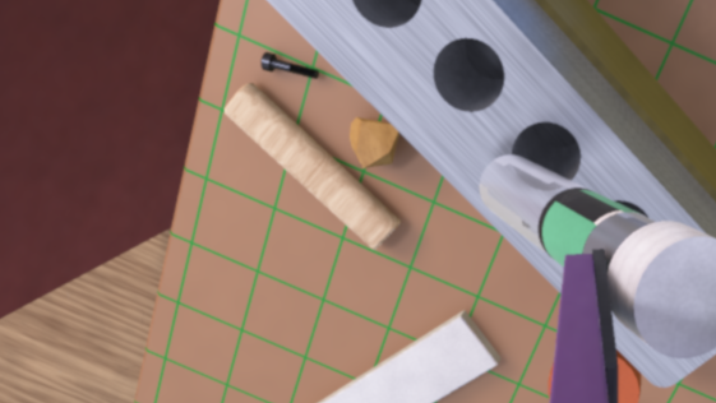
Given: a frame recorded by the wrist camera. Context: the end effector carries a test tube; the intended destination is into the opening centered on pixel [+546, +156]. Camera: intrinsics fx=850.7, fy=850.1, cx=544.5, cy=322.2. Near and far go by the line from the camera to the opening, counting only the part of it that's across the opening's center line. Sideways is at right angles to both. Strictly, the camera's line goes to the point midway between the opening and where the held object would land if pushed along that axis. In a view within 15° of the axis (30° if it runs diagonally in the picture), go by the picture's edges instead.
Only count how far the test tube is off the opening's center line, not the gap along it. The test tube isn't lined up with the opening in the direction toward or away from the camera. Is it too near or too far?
Too far
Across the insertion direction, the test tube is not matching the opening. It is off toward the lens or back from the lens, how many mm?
Back from the lens, 7.9 mm.
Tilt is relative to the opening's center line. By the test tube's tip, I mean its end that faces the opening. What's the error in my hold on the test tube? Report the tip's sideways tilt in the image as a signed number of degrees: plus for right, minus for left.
-18.9°
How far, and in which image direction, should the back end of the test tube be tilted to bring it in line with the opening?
18.9° to the left
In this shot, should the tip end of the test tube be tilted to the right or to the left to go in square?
It should be tilted to the right.
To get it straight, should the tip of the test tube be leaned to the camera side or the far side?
Lean it 16.0° to the camera side.
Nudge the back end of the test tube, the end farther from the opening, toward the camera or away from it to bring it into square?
Away from it
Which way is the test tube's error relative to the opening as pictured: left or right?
Left
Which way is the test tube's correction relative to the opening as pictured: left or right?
Right
